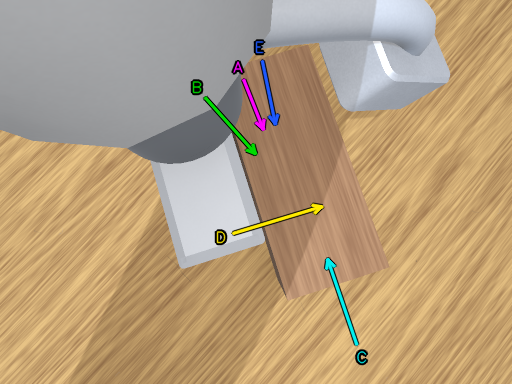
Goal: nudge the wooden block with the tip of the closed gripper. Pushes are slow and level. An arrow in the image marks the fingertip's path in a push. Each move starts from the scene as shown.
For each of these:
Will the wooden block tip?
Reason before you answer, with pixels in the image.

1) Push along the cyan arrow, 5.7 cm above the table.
Center of mass: (290, 178)
Path: (356, 344) to (327, 259)
The push is 5.7 cm up, and the edge of the base is 6.0 cm past the center of mass.
Tipping takes table friction over about 1.1, and most tables have less.
Answer: No.

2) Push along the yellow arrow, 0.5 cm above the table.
Center of mass: (290, 178)
Path: (233, 233) to (321, 206)
The push is 0.5 cm up, and the edge of the base is 2.8 cm past the center of mass.
Tipping takes table friction over about 5.6, and most tables have less.
Answer: No.
